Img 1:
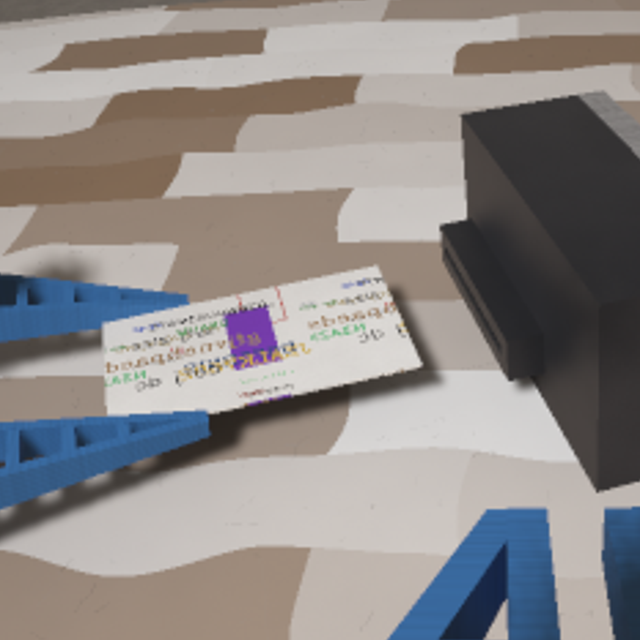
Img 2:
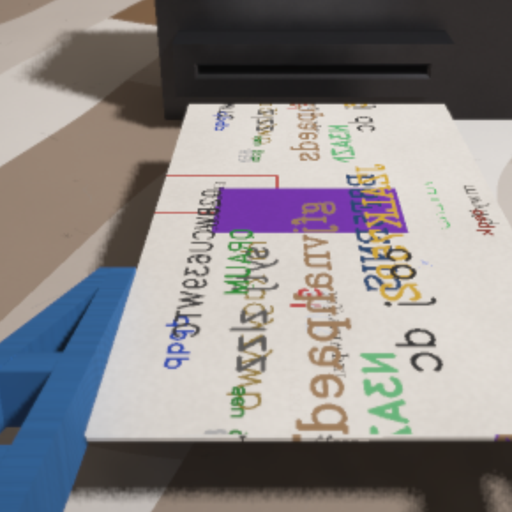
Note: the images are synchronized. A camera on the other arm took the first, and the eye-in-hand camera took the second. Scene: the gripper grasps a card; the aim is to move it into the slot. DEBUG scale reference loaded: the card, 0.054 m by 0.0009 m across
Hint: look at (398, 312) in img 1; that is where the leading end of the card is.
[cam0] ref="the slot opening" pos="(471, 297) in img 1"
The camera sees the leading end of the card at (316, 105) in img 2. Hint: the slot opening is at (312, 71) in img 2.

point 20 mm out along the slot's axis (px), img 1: (405, 312)
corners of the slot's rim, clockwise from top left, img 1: (445, 249), (500, 346), (500, 353), (446, 255)
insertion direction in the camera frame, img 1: [0.95, -0.21, 0.22]
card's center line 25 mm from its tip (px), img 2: (322, 160)
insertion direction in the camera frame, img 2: [0.00, -0.46, 0.89]
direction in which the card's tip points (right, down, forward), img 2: [0.00, -0.45, 0.89]
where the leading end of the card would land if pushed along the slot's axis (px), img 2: (312, 70)
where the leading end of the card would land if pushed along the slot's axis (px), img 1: (471, 297)
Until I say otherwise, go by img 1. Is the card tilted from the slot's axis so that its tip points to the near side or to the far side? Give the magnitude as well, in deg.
0 deg
